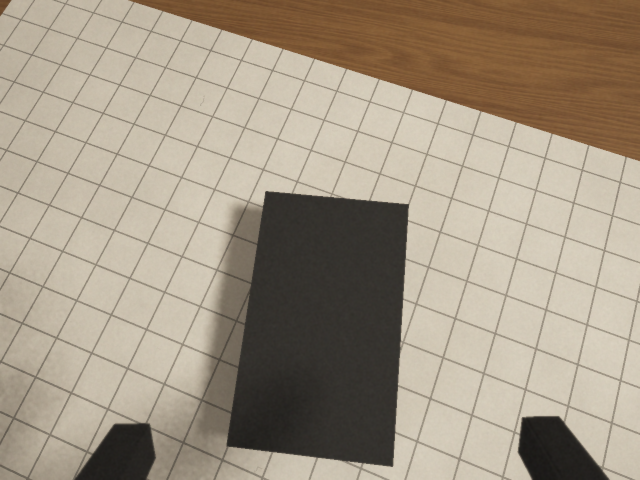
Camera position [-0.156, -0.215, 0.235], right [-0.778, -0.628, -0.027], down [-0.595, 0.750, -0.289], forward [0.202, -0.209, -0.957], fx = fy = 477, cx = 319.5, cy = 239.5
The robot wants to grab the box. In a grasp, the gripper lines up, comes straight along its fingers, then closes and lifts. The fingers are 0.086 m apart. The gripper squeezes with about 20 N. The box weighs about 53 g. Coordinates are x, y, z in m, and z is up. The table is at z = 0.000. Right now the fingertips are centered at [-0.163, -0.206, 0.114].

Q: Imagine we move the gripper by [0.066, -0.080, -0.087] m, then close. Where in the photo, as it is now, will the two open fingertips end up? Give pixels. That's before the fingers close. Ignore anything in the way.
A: [240, 184] and [421, 179]

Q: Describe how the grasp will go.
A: It slips out as the fingers close.
